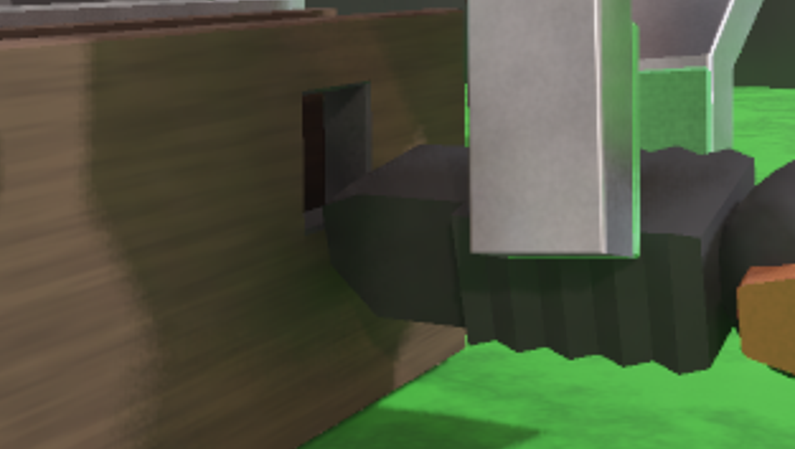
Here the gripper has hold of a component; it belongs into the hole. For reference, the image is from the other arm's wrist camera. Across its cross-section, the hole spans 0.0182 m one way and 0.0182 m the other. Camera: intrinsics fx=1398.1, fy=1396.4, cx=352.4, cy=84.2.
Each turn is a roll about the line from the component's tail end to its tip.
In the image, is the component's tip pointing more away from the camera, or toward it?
Away
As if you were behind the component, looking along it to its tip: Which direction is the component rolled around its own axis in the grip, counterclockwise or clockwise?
Counterclockwise
